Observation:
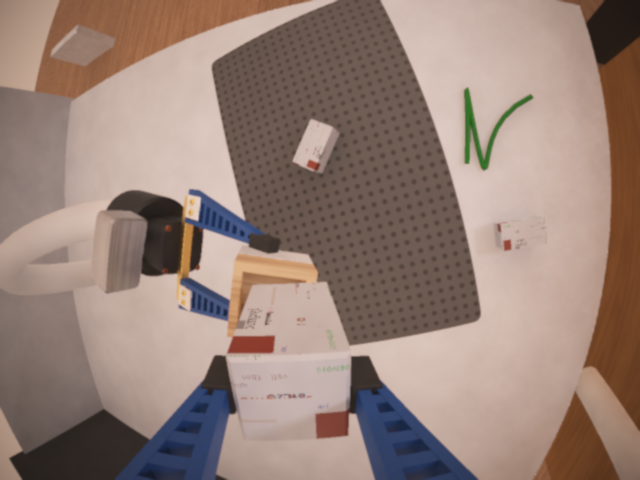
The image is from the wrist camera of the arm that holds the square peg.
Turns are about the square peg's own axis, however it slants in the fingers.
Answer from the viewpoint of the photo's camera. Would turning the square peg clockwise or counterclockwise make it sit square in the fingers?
clockwise
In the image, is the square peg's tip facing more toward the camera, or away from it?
away
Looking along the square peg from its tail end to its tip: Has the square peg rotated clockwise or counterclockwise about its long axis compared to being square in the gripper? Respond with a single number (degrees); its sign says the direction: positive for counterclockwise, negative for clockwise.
+3
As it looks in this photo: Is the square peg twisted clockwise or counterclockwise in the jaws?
counterclockwise
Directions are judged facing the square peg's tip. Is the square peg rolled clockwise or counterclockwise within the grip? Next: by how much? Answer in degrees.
clockwise, 3°
